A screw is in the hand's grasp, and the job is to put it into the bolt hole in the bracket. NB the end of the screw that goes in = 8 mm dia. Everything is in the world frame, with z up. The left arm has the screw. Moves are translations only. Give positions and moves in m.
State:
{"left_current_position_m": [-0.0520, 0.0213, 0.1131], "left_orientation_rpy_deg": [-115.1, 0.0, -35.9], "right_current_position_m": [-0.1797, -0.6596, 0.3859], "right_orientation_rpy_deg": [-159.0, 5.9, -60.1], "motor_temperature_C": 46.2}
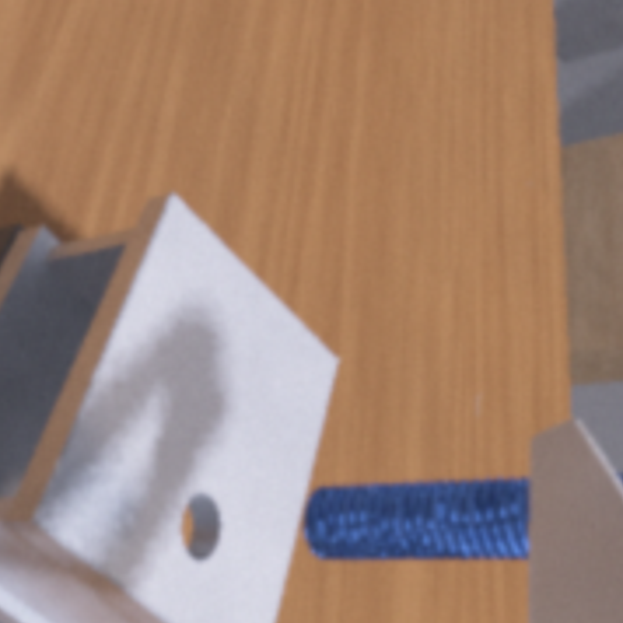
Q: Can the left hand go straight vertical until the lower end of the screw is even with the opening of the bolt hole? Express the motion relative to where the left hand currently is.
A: [0.0000, 0.0000, -0.0286]
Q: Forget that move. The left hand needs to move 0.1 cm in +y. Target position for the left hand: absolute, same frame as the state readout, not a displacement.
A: [-0.0520, 0.0223, 0.1131]
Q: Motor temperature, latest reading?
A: 46.2 C
